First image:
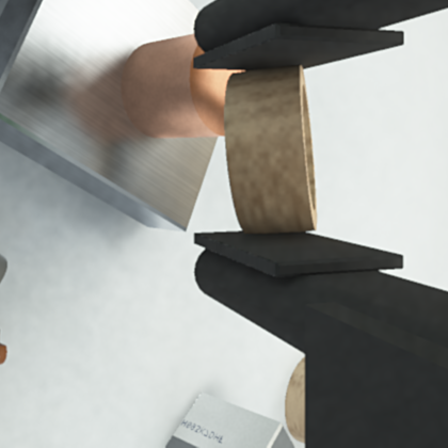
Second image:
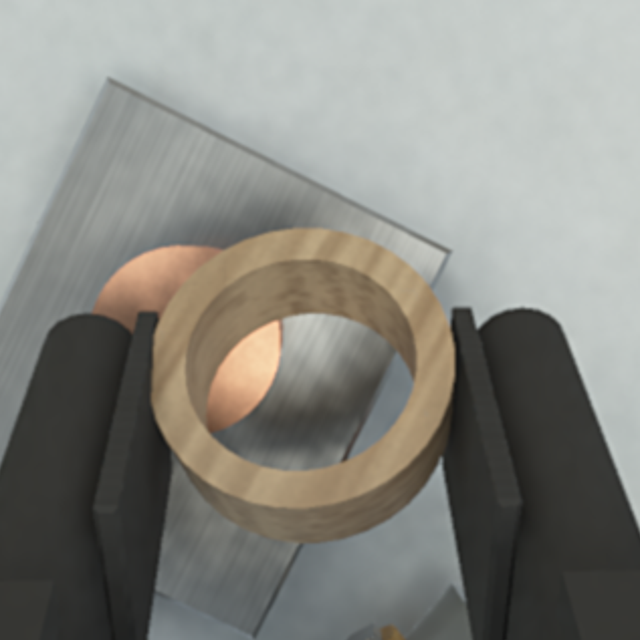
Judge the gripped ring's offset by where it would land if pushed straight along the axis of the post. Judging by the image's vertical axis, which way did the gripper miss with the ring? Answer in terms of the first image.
Down

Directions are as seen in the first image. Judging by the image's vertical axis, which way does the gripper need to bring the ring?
Up

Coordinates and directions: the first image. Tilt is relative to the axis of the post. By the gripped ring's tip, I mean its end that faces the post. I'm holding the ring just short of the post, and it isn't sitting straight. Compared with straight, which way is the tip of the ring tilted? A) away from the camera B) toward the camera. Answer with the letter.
B

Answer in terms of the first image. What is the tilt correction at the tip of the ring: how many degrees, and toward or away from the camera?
30° away from the camera

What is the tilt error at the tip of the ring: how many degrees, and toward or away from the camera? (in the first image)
30° toward the camera

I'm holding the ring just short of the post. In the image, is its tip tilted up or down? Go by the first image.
Down

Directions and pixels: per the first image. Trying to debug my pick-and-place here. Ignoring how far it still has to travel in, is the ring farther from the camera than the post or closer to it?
Closer
